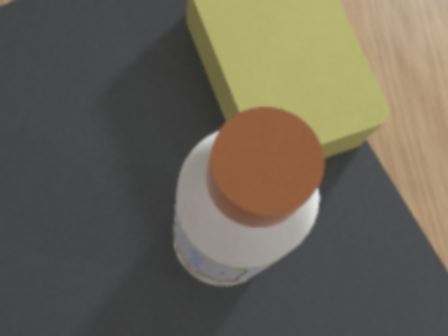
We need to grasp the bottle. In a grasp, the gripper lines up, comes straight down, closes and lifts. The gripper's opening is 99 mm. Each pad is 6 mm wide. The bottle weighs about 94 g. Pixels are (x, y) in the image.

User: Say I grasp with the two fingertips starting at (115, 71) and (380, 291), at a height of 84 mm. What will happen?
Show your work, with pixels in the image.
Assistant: Way in: clear.
The fingers overlap it by 23 mm from their tips.
Width at the pads: 33 mm
Once gripped, the pads press on it about 30° from head-on.
Weight: about 94 g
Center of mass: (236, 212), 0 mm horizontally from the middle of where it's gripped
The pads can hold that.
Answer: It's held firmly, and lifts cleanly.
